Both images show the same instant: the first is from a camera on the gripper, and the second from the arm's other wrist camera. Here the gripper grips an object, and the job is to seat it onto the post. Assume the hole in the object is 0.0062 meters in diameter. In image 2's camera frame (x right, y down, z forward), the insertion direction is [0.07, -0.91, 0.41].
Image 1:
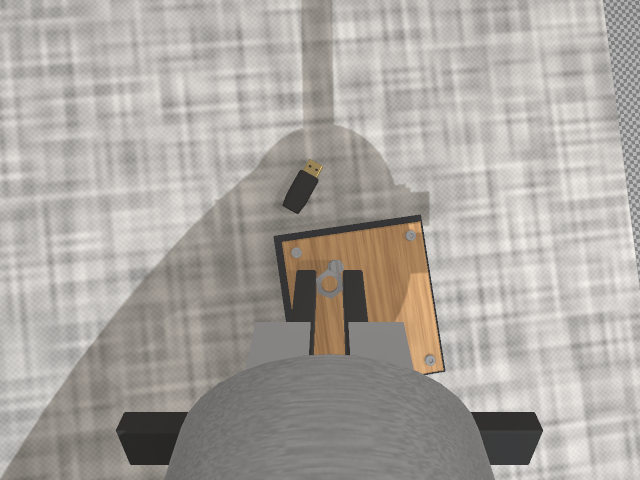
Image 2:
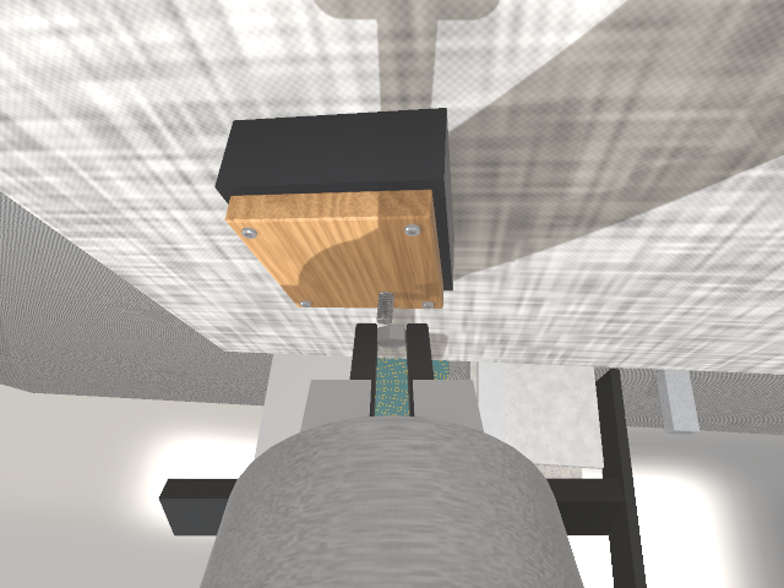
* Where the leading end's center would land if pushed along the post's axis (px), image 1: (328, 282)
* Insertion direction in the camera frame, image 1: [-0.07, 0.04, 1.00]
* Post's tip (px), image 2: (384, 321)
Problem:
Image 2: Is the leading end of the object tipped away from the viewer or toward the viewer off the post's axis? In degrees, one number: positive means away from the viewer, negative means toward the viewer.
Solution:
0
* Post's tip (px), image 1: (336, 267)
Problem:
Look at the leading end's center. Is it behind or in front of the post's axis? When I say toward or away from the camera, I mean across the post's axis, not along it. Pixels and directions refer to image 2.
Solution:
In front
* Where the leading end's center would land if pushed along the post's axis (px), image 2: (393, 316)
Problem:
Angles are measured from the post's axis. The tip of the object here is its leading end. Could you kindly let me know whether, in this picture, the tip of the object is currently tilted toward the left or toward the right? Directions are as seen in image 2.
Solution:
The tip is tilted toward the left.
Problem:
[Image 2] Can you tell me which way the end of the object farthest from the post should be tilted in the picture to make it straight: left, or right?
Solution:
Left
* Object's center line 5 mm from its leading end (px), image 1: (329, 284)
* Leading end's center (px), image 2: (392, 329)
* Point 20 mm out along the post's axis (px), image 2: (379, 375)
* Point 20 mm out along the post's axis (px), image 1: (341, 268)
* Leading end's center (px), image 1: (329, 283)
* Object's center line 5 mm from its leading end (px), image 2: (392, 343)
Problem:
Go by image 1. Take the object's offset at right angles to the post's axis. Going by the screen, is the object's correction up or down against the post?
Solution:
The correction is up on the screen.
